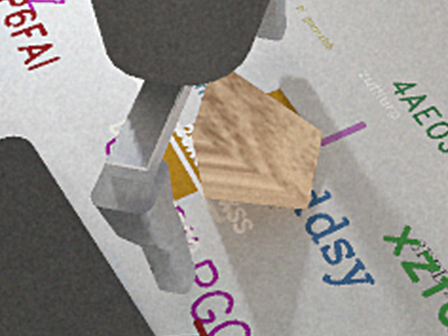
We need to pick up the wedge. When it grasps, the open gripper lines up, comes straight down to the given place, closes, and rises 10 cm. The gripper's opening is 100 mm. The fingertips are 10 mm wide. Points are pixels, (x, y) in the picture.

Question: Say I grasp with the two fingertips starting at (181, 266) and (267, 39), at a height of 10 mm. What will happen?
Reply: It's held firmly, and lifts cleanly.
